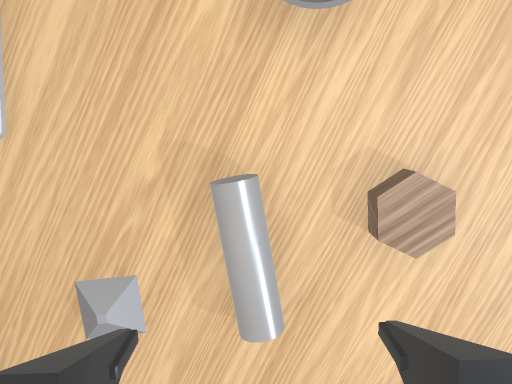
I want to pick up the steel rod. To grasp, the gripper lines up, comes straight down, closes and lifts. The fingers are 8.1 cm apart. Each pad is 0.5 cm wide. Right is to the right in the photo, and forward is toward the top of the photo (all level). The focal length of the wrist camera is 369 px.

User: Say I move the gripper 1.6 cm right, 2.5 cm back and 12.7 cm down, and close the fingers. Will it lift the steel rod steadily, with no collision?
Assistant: No

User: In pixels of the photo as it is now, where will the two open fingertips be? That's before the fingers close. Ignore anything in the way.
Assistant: [220, 266] and [337, 262]

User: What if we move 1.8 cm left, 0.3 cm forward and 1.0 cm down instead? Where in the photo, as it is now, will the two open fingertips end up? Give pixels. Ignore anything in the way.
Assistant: [96, 314] and [320, 307]

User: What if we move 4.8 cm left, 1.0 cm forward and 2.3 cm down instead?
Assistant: [32, 281] and [238, 275]

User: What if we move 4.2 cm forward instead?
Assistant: [131, 213] and [385, 206]

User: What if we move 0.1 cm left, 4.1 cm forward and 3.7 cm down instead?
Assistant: [157, 197] and [351, 191]
